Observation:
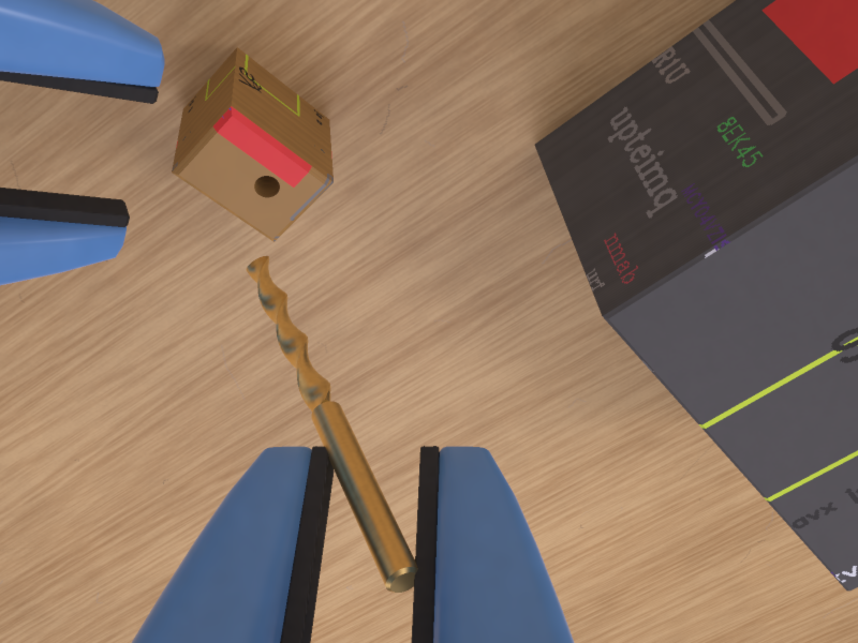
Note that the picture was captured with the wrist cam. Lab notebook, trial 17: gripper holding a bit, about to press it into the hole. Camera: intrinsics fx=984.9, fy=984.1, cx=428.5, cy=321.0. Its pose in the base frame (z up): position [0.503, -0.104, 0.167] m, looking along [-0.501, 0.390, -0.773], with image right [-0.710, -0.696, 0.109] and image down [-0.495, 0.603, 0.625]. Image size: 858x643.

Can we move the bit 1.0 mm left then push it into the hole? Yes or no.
No. That move goes the wrong way. Swing the bit's rear end 16° left, pivoting on its leading end. Move the bit 1.0 mm right. Then slide it straight in.
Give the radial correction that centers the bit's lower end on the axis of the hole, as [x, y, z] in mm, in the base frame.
[-0.8, -0.5, 0.0]
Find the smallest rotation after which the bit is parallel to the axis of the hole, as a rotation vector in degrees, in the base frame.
[-11, 12, 0]
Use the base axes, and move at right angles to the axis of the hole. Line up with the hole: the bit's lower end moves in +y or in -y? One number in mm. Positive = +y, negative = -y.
-0.5
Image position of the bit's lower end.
(257, 263)
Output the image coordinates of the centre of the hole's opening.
(267, 186)
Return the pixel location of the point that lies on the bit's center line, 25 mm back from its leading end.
(306, 369)
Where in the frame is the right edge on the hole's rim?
(279, 187)
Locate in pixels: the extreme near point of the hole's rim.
(267, 175)
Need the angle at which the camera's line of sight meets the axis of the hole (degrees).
31
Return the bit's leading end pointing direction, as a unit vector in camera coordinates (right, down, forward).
[-0.38, -0.59, 0.71]
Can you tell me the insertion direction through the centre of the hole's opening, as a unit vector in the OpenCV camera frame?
[-0.11, -0.63, 0.77]
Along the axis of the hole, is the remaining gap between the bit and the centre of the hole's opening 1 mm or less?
No
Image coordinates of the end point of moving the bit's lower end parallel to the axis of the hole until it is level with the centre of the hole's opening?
(261, 186)
